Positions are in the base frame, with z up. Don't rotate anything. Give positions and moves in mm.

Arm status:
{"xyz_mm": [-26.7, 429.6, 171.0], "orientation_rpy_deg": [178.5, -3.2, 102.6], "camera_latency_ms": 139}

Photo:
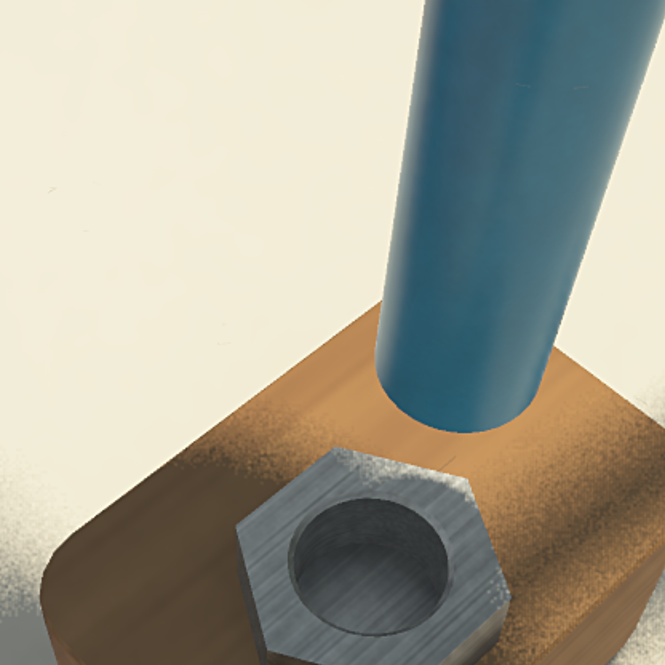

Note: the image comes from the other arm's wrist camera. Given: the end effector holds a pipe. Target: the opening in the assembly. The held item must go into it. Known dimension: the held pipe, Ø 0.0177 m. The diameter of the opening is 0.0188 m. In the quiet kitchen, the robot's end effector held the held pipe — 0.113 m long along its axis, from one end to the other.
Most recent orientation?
[178.5, -3.2, 102.6]
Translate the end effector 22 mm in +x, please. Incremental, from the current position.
[22.0, 0.0, 0.0]
